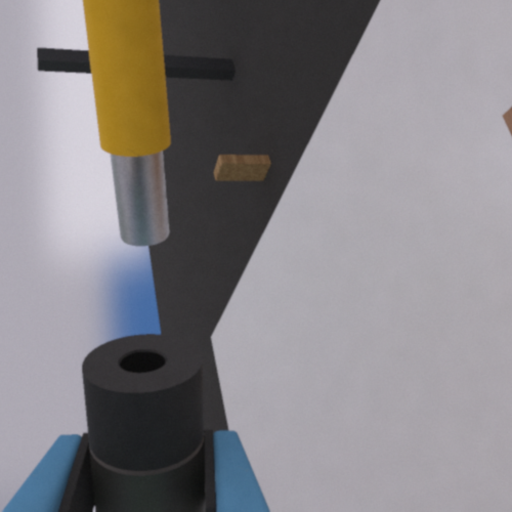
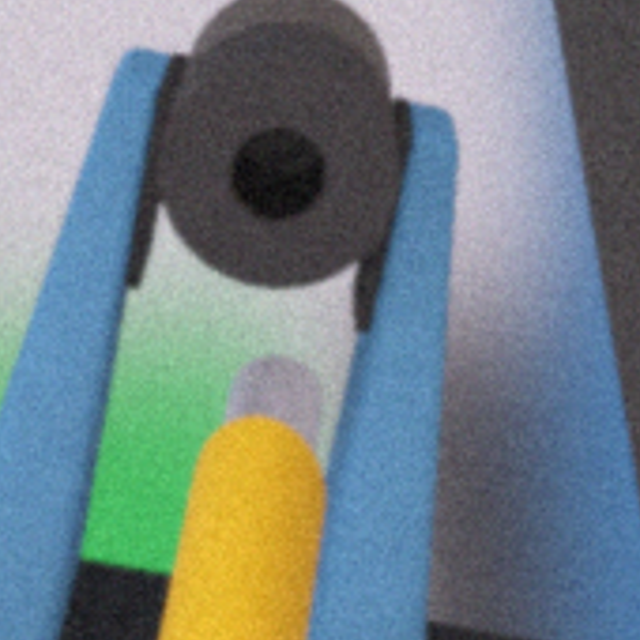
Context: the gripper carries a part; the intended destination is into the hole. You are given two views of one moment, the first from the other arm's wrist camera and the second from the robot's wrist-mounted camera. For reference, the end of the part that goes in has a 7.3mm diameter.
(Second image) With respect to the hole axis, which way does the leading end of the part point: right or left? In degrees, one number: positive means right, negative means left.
3
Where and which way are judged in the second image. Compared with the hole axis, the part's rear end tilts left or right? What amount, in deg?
left, 3°
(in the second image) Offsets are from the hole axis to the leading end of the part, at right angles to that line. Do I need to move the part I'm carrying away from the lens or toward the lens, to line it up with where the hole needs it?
I need to move it toward the lens.
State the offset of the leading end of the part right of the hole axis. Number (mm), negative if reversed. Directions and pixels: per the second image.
2
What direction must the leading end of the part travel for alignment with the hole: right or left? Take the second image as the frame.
left
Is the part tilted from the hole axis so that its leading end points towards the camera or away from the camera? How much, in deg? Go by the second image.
towards, 9°
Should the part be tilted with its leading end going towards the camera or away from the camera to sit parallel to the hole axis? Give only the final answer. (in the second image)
away
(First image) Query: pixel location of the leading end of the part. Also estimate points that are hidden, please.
[145, 236]
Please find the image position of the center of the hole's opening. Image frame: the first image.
[142, 360]
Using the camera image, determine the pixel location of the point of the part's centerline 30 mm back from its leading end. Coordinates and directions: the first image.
[122, 19]
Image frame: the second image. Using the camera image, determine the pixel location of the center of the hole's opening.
[278, 176]
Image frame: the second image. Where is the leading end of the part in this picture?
[277, 393]
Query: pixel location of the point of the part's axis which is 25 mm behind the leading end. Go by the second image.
[244, 581]
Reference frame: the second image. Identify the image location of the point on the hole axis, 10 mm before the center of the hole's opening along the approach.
[274, 209]
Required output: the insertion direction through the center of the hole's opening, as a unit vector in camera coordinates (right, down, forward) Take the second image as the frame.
[-0.01, -0.31, 0.95]
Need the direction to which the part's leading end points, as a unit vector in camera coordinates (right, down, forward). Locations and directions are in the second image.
[0.05, -0.45, 0.89]
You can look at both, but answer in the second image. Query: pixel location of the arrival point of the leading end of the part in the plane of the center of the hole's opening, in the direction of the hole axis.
[286, 282]
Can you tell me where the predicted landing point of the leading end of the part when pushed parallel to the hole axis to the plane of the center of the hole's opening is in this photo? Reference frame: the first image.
[153, 389]
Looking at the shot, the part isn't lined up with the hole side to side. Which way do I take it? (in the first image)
Left
